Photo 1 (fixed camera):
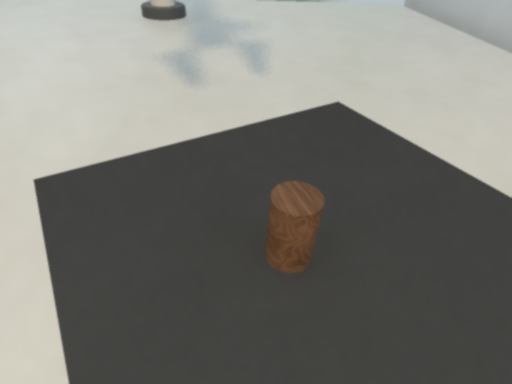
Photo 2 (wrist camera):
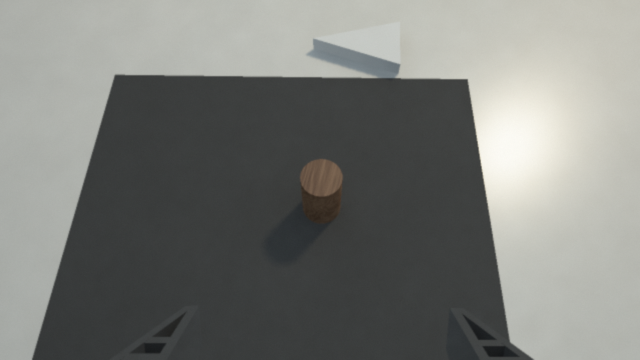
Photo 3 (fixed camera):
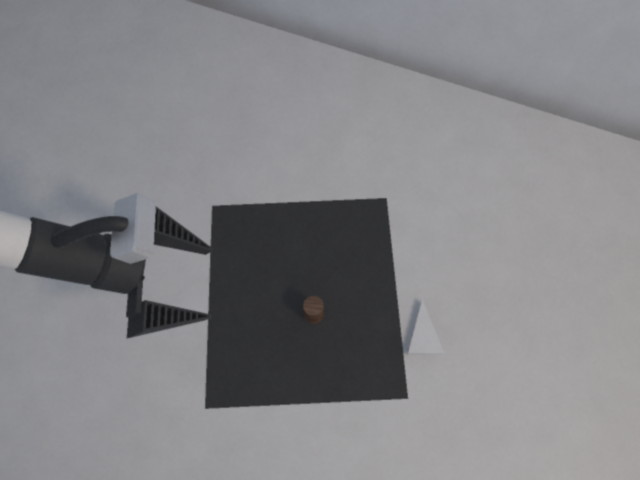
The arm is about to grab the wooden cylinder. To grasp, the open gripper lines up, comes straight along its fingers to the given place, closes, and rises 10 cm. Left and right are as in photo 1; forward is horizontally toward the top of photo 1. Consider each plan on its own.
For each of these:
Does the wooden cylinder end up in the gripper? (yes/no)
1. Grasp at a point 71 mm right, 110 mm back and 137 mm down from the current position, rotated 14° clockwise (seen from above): yes
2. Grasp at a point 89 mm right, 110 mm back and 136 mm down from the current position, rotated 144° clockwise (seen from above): no
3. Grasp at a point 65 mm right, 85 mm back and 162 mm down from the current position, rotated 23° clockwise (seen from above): no
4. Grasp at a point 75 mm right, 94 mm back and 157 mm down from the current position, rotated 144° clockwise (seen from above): yes
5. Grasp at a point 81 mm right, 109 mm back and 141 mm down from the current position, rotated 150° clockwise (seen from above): no
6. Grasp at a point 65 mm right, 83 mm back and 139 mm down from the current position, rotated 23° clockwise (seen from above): no
